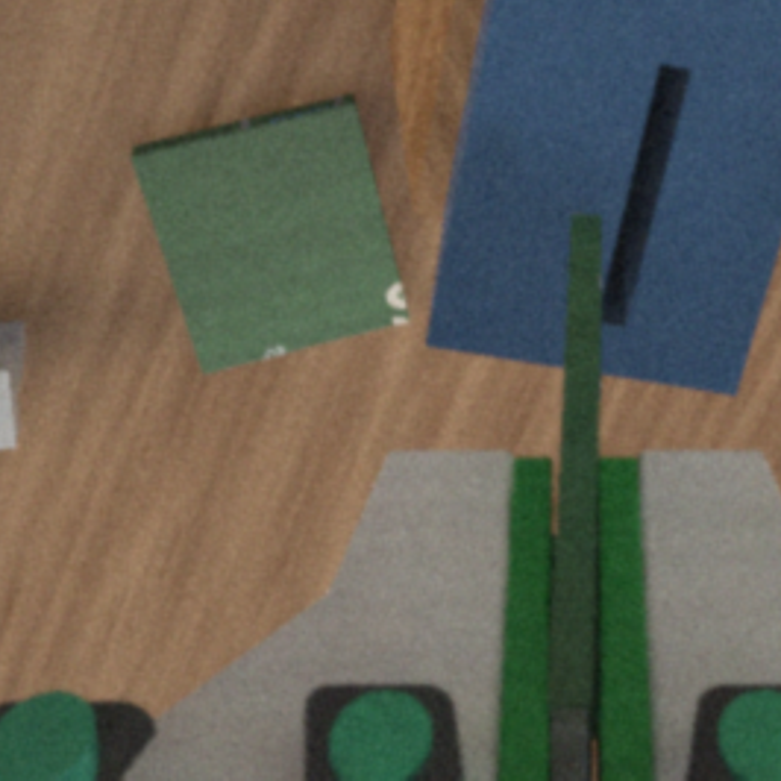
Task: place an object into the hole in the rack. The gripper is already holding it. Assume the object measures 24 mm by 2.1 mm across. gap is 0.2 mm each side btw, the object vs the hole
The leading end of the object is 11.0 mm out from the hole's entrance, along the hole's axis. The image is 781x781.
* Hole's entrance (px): [642, 200]
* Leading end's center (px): [586, 339]
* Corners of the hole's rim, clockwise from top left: [659, 63], [692, 69], [625, 327], [595, 322]
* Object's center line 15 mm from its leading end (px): [580, 539]
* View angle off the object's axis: 49°
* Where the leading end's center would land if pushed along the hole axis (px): [587, 234]

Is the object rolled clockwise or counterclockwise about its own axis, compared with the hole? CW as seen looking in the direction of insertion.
Counterclockwise

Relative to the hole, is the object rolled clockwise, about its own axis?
No

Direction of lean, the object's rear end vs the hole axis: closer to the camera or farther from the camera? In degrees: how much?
6° farther

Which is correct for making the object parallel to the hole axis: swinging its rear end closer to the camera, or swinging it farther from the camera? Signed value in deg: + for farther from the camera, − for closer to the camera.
-6

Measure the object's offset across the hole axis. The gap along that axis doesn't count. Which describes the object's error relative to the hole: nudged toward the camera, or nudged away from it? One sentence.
It's nudged away from the camera.

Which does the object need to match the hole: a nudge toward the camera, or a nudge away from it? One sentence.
It needs a nudge toward the camera.

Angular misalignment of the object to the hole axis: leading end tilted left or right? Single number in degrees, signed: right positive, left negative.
+1
